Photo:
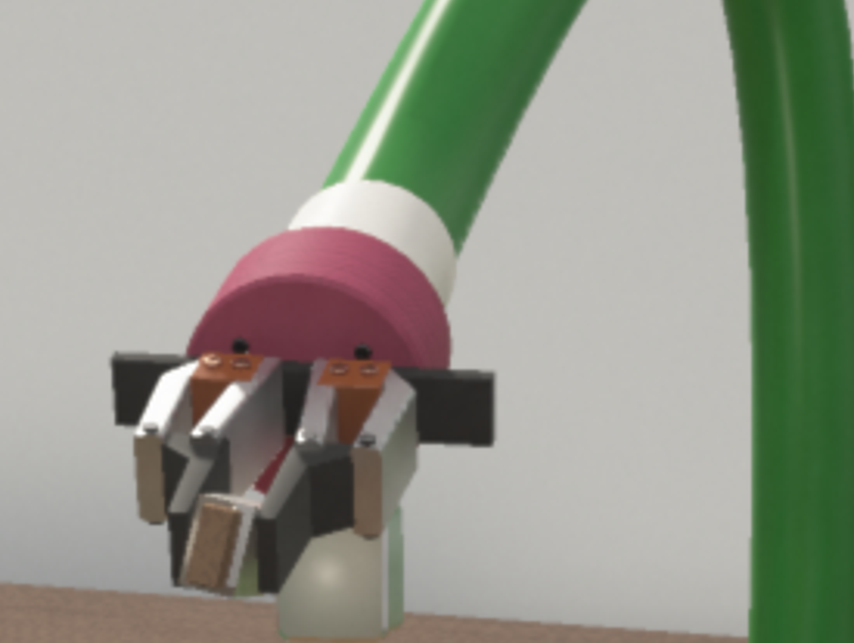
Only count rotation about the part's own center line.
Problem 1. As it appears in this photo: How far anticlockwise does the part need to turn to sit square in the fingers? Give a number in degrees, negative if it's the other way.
10
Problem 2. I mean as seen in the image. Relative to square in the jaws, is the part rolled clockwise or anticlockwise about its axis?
Clockwise
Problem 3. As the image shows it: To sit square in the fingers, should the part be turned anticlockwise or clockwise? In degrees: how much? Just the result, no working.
10° anticlockwise
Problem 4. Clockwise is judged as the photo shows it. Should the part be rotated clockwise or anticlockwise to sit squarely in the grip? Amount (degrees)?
10° anticlockwise
